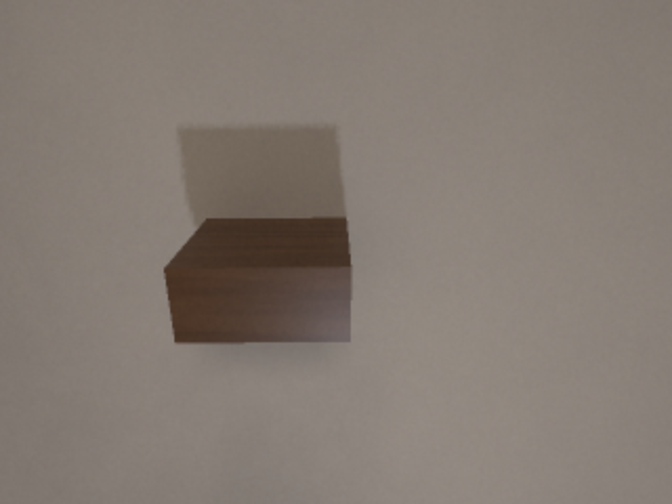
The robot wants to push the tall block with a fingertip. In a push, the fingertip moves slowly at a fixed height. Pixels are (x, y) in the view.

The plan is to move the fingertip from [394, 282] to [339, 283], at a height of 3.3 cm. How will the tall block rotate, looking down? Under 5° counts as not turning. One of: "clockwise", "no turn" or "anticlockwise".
no turn
